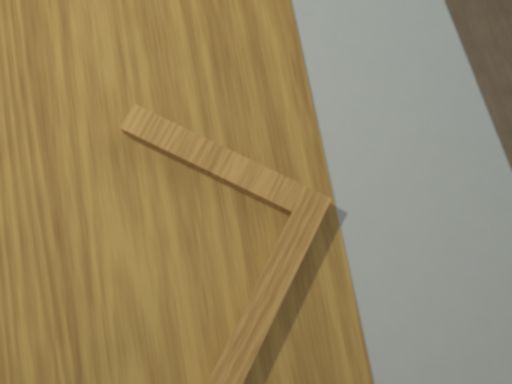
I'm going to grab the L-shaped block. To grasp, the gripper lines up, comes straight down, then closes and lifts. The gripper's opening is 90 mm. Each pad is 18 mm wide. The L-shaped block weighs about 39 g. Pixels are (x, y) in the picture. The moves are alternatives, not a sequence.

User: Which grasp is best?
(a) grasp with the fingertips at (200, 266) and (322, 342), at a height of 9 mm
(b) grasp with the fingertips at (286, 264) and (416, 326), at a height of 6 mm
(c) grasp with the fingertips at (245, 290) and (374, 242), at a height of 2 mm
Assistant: (a)

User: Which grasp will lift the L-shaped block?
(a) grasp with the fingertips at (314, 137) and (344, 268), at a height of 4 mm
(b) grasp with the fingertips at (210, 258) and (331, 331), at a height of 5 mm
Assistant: (b)

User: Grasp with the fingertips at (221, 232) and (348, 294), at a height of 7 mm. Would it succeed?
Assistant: Yes

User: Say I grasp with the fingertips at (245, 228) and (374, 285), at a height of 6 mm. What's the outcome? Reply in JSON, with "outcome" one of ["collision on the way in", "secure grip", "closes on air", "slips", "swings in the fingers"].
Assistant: {"outcome": "secure grip"}

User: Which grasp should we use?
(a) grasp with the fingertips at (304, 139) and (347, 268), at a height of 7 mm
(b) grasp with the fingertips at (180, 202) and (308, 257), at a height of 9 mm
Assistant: (b)

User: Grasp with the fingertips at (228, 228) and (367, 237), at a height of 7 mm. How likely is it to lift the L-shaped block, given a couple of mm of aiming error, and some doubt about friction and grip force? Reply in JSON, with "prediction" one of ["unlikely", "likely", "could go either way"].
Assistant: {"prediction": "likely"}
